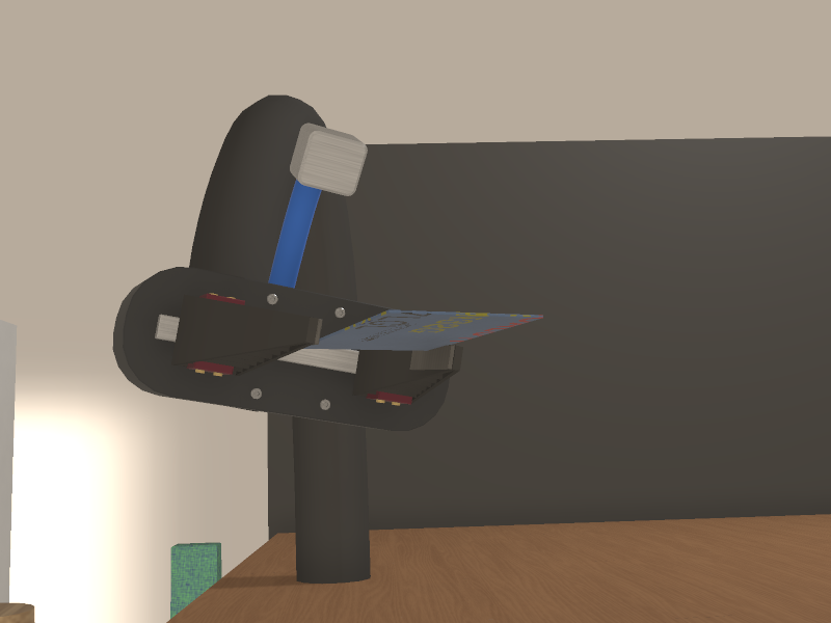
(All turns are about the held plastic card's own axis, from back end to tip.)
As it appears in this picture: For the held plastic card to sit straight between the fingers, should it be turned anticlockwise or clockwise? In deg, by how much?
Clockwise, 9.1 deg
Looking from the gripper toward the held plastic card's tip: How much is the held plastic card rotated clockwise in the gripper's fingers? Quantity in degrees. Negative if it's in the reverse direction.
9.1
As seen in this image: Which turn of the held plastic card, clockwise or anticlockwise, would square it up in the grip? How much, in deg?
Clockwise, 9.1 deg
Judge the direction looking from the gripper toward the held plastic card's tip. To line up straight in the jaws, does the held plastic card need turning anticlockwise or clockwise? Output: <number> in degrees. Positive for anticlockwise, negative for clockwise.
9.1
